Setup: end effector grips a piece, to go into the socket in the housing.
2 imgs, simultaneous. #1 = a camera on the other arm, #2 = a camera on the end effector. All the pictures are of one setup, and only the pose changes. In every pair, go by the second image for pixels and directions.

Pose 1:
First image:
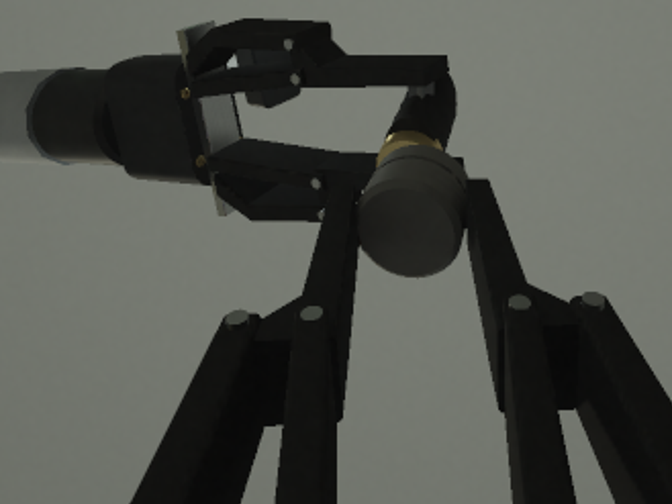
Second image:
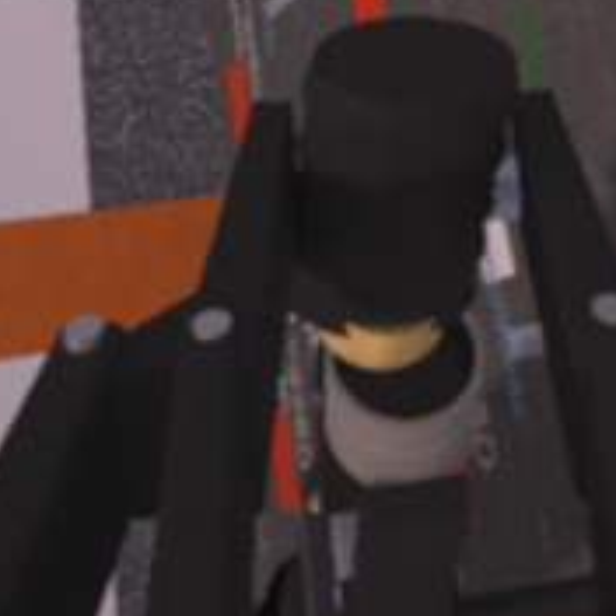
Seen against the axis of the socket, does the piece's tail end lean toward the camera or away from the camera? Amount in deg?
1° away
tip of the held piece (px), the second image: (377, 310)

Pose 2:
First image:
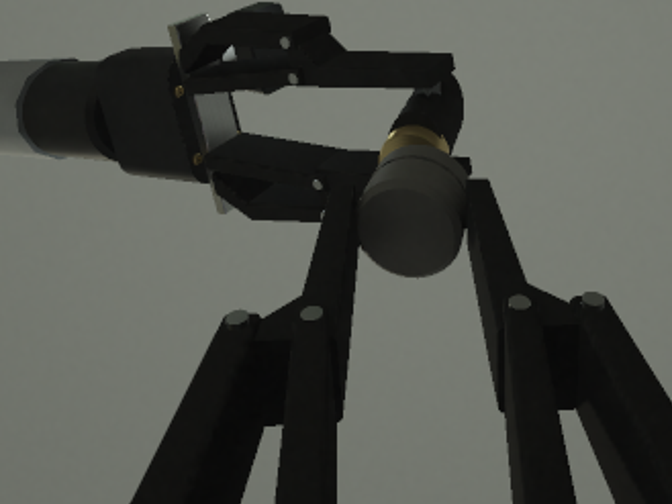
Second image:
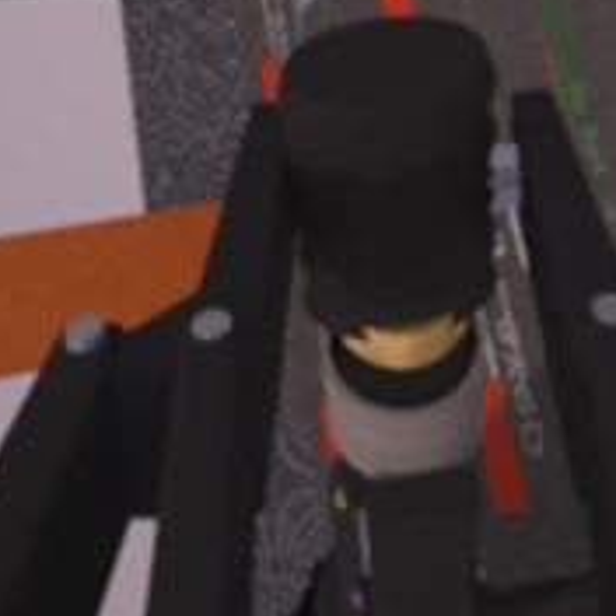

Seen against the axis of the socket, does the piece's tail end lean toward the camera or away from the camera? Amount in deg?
0°
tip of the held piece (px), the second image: (402, 309)

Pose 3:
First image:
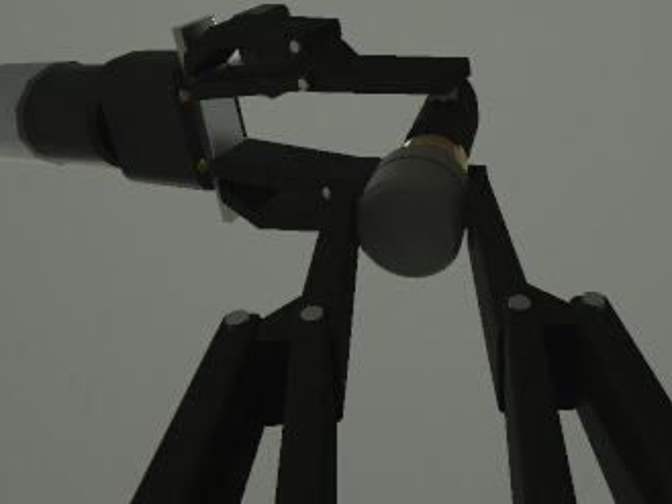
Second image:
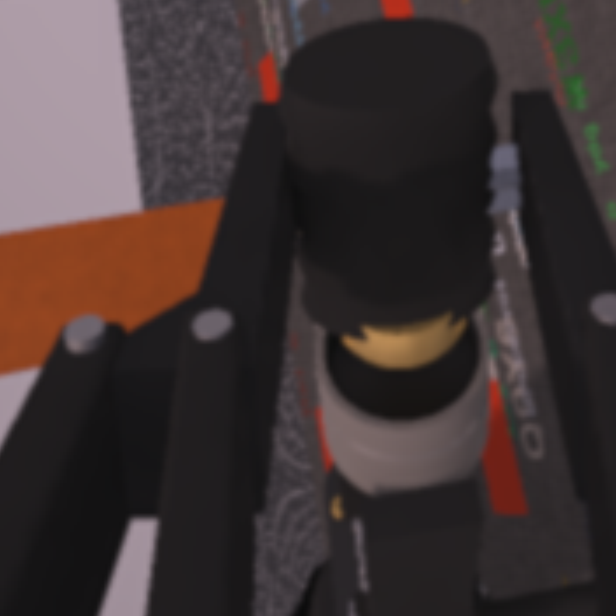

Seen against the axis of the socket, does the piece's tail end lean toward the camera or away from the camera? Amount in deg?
0°
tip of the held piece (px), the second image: (400, 309)

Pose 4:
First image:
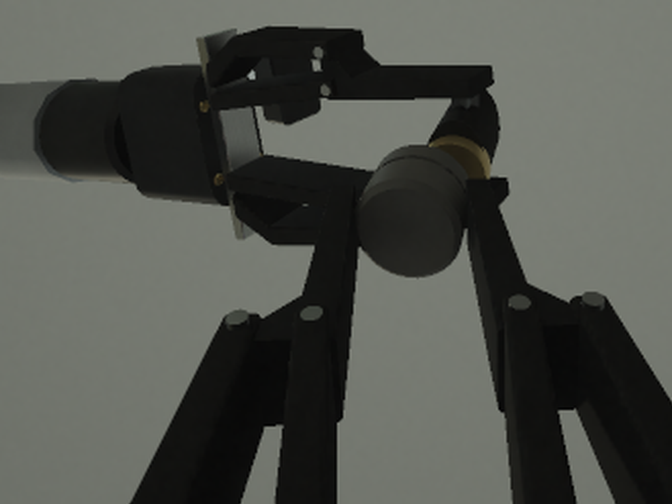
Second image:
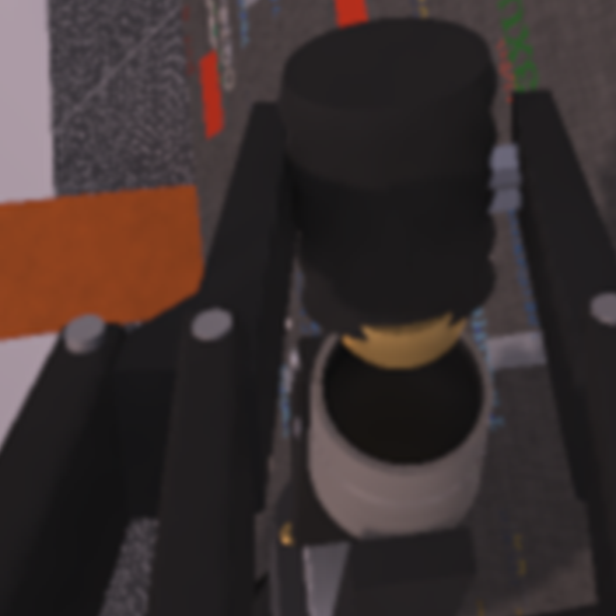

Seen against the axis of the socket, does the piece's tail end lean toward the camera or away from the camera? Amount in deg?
1° toward
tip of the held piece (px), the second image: (400, 309)

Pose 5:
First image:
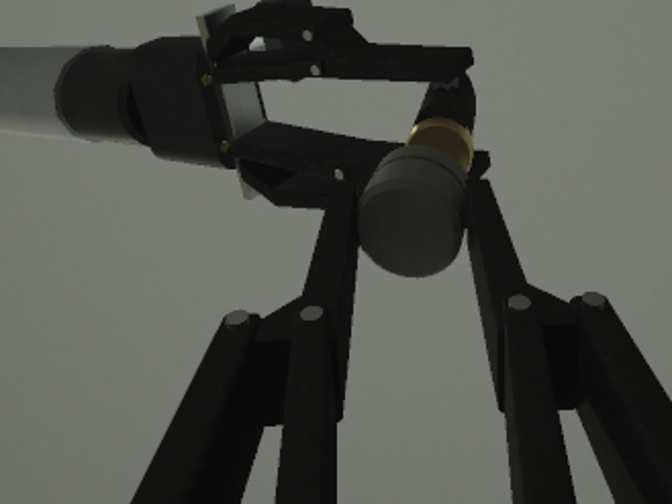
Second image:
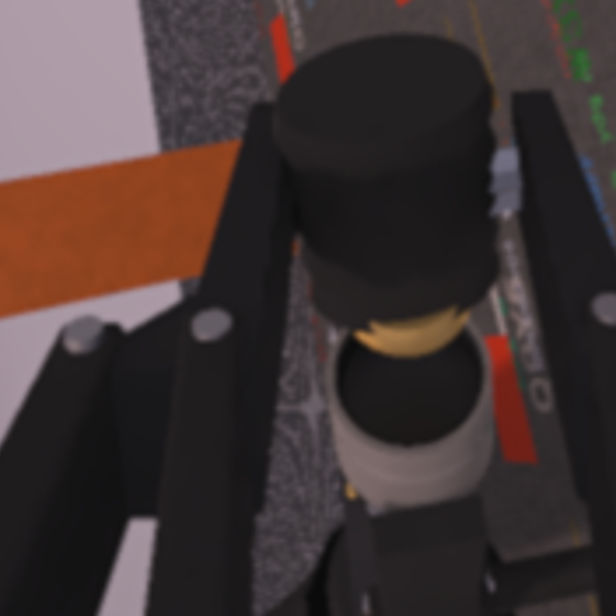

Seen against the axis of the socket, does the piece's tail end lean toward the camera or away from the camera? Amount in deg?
4° toward
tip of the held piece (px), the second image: (407, 294)

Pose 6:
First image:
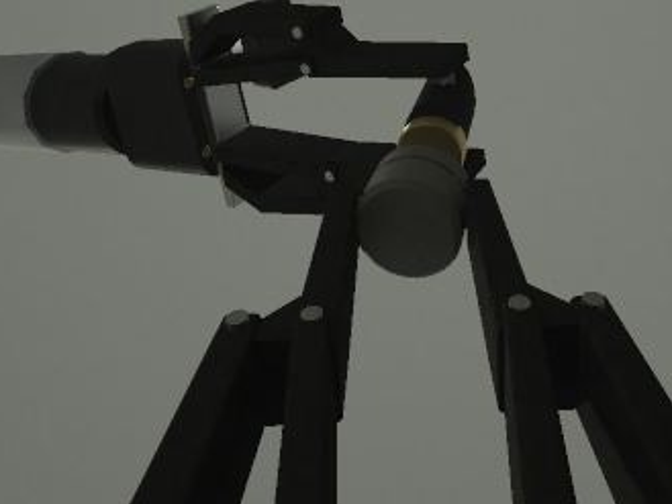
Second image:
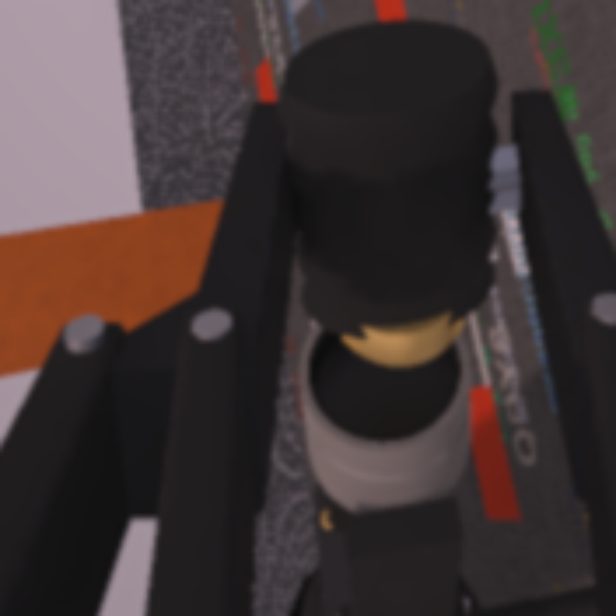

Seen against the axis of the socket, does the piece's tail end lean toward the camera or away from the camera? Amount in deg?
1° toward
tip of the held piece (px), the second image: (399, 306)
